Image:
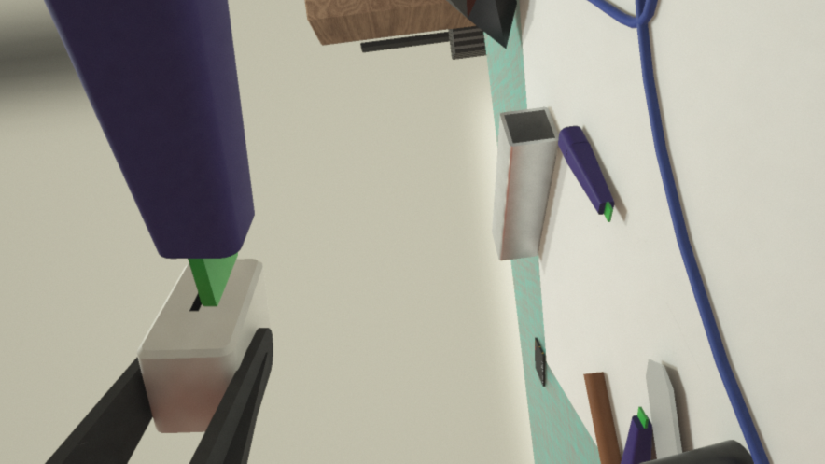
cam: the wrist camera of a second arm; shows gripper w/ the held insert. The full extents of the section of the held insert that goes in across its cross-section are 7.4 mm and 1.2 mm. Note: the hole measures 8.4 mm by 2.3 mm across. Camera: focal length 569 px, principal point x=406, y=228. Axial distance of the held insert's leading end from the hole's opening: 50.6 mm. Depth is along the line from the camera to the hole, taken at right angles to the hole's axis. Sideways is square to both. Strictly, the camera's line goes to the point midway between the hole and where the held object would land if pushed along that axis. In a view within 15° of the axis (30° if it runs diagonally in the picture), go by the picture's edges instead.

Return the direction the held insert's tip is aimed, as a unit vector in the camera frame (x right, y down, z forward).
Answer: [0.01, 0.81, 0.59]

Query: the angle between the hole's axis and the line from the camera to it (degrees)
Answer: 58

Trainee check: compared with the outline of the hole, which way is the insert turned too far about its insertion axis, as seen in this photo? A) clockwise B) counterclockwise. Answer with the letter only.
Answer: A

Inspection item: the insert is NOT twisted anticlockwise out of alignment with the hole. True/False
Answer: True

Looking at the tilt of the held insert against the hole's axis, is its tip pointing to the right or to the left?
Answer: right

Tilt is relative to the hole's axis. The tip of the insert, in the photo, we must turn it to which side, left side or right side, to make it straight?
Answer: left

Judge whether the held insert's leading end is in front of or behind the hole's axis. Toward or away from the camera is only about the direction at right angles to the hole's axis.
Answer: in front

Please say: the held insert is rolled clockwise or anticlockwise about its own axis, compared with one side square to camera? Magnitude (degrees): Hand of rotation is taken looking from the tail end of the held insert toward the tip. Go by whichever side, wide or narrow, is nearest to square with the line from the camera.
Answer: 24° clockwise

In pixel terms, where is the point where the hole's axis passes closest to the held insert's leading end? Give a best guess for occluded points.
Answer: x=160, y=93

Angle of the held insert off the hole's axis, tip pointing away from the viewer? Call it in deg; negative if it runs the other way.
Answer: 8

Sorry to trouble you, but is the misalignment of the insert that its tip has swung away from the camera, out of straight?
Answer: Yes

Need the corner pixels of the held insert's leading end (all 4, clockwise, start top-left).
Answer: x=225, y=254, x=238, y=254, x=217, y=308, x=202, y=308

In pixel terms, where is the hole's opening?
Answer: x=198, y=301

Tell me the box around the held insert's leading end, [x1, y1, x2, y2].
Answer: [202, 254, 238, 308]

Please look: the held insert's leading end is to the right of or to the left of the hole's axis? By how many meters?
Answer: 0.0033 m right

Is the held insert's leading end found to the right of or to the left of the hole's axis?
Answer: right

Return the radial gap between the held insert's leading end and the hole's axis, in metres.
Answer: 0.0793
